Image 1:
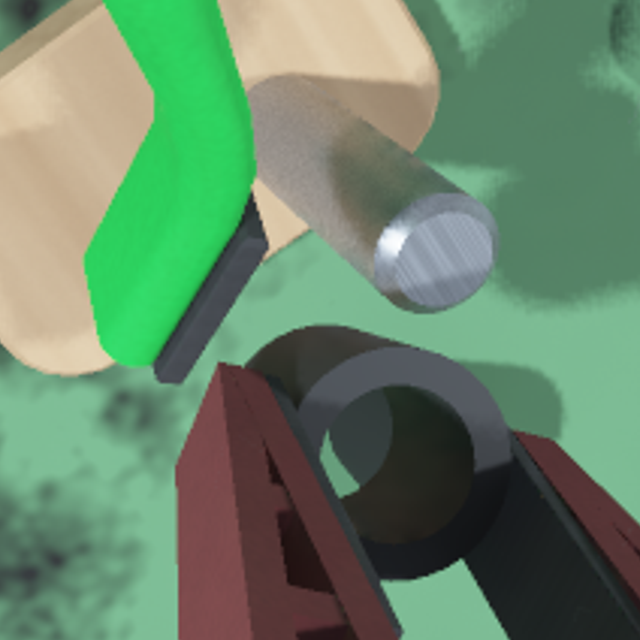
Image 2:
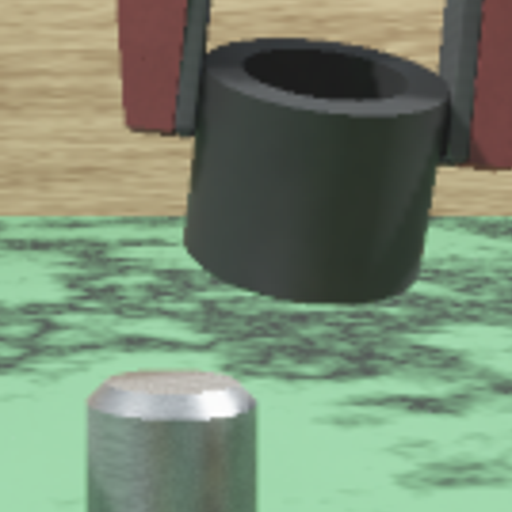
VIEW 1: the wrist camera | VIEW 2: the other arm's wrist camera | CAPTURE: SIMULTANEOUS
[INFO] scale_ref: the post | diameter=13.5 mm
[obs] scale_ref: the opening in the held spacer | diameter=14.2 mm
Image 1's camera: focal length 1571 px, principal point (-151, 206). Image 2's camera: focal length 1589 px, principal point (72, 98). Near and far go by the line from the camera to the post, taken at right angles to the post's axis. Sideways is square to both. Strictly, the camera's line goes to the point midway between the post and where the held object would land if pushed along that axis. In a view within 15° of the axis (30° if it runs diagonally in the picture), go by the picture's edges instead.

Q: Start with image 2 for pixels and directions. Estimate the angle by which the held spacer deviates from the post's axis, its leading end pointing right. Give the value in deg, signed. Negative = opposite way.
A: -7

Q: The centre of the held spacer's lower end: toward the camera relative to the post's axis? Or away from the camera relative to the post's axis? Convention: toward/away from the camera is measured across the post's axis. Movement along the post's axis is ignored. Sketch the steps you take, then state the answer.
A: Image 2: leading end at (300, 254), post at (171, 381)
Image 1: leading end at (323, 429), post at (444, 260)
Let g be the gap along the axis, d the offset away from image 2's camera, and s the offset to the right in image 2
s ≈ 10.7 mm
In image 2 it looks 11.3 mm out along the axis: 0.98 g + 0.19 d - 0.01 s = 11.3
In image 1 it looks 20.1 mm across the axis (down is positive): 0.92 d + 0.4 s = 20.1
Solving: g = 8.3 mm, d = 17.2 mm
=> Away

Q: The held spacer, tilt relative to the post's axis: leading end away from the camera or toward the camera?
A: Away
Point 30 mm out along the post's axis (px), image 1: (613, 398)
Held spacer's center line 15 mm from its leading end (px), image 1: (387, 459)
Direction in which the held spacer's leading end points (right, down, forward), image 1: [-0.09, -0.04, 1.00]
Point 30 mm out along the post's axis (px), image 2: (170, 2)
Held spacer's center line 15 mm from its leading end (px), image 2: (322, 96)
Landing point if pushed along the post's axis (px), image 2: (300, 346)
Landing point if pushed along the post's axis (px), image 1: (291, 390)
